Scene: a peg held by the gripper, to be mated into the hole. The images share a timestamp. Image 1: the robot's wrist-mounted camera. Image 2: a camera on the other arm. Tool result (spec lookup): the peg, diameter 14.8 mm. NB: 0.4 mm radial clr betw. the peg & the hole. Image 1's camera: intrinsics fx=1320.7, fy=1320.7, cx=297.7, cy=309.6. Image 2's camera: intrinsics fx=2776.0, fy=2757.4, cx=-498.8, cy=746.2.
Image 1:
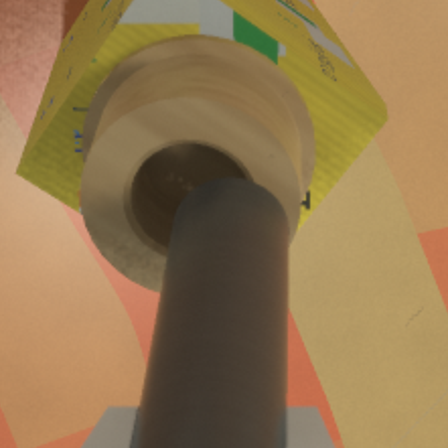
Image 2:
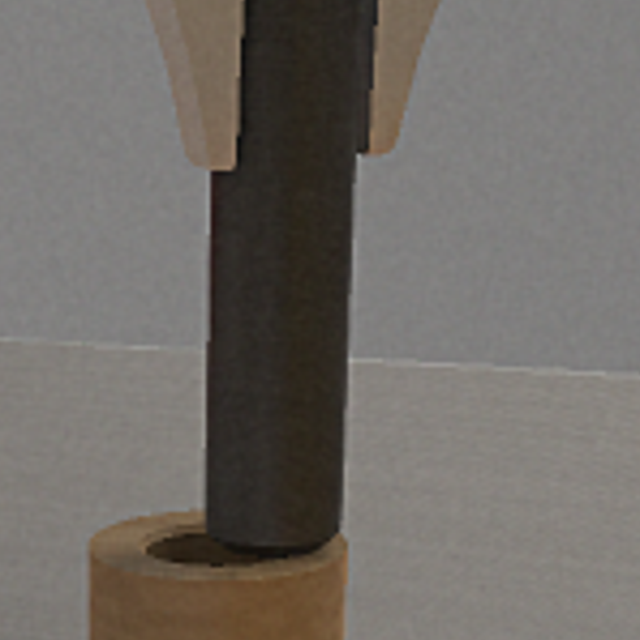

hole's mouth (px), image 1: (190,202)
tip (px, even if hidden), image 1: (231,224)
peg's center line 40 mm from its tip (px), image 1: (214,397)
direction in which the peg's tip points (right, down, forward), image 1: [0.00, -0.50, 0.87]
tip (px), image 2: (271,544)
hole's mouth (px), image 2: (216,544)
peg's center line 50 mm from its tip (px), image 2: (285,88)
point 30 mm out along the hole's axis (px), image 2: (222,278)
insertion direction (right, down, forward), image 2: [0.07, 0.94, 0.34]
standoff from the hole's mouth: 0.2 mm
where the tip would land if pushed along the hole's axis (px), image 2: (271,545)
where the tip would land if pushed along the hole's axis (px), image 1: (232,223)

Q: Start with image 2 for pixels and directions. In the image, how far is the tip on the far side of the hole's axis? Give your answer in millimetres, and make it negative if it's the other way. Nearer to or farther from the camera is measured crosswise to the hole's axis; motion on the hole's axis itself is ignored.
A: -0.5
